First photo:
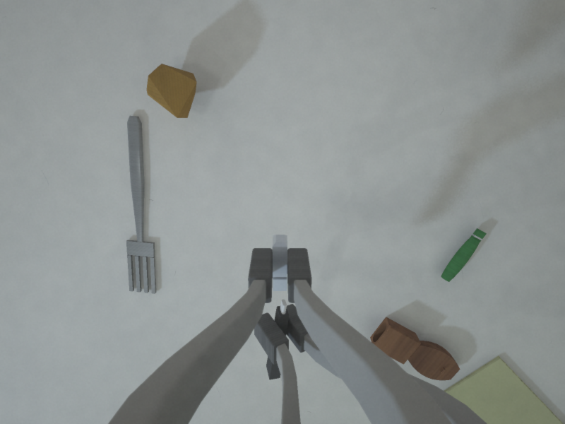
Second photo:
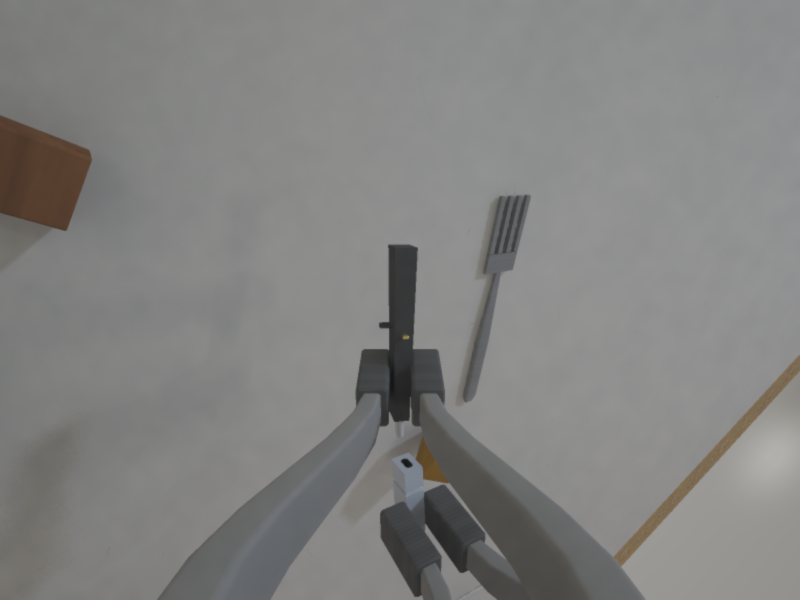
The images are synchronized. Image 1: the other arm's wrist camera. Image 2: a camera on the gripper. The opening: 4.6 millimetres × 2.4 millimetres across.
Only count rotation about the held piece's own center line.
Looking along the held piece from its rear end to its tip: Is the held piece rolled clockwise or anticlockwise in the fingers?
anticlockwise

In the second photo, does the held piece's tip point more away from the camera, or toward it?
away

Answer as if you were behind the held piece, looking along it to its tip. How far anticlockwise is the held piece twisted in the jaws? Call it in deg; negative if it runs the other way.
+14
